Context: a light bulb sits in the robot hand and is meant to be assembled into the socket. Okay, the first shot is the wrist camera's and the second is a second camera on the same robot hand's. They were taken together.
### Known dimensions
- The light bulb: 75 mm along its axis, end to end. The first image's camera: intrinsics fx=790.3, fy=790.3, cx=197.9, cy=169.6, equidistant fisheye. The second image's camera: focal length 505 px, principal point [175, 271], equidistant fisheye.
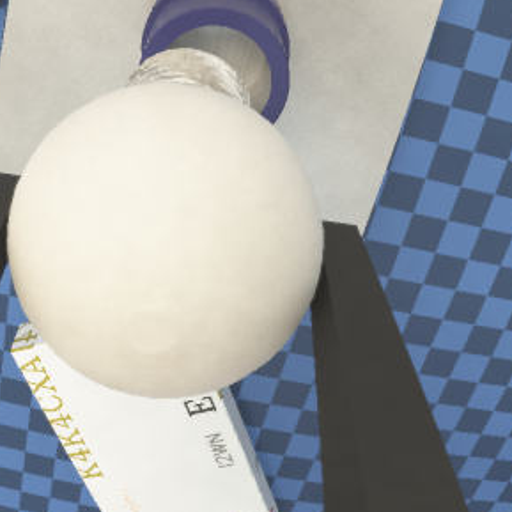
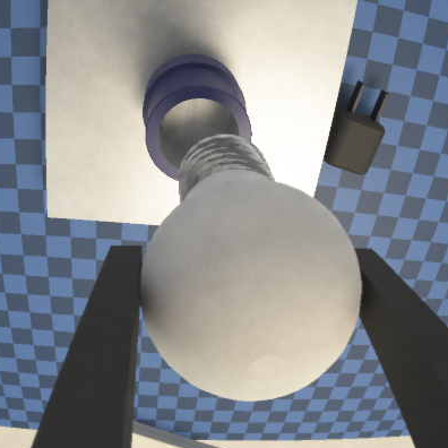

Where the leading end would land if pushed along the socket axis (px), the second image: [215, 142]
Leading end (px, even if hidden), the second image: [223, 174]
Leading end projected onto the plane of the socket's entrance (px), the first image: [191, 70]
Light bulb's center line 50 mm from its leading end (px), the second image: [248, 278]
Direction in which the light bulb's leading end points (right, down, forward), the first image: [0.04, -0.41, 0.91]
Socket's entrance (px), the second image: [199, 137]
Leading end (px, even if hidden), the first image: [185, 108]

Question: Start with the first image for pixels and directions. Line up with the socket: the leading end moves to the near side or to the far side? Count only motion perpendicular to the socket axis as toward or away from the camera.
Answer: Far side
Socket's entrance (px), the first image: [213, 81]
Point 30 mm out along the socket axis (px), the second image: [205, 174]
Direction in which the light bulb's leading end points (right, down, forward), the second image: [-0.02, -0.58, 0.82]
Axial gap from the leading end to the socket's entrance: 25 mm
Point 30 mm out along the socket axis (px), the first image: [211, 128]

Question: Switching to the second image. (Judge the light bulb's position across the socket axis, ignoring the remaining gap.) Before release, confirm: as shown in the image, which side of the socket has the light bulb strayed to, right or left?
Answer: Right

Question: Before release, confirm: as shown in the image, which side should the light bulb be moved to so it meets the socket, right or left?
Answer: Left
